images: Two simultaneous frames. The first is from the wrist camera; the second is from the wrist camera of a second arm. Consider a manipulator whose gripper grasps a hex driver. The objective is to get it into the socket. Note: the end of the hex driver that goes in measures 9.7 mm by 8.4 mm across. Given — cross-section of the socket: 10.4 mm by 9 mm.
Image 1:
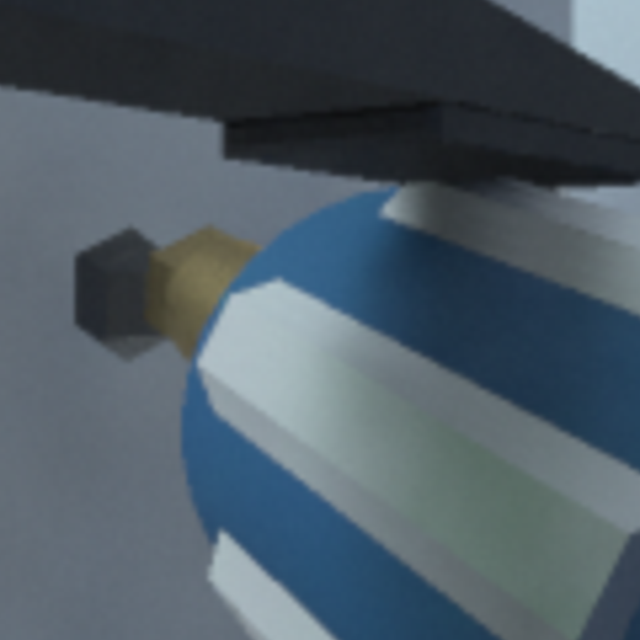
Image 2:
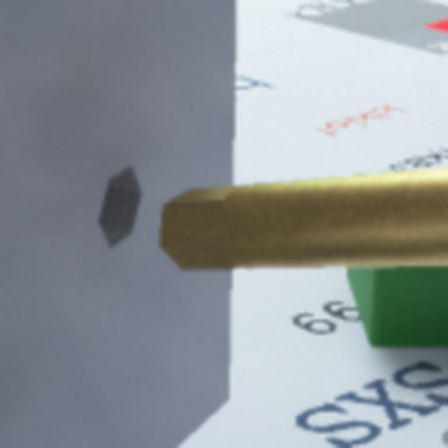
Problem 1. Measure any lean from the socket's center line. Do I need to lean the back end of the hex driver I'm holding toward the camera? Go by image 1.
No.

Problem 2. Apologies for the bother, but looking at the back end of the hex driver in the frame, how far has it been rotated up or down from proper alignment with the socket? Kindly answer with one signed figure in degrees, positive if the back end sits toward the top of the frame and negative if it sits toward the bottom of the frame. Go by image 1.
-9°

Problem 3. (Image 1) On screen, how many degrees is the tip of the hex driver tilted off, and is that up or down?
9°, up

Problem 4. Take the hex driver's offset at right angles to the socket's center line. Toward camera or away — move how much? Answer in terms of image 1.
1.4 mm toward the camera.

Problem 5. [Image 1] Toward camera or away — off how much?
1.4 mm away from the camera.

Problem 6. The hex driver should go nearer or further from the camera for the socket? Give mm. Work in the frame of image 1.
Nearer, 1.4 mm.
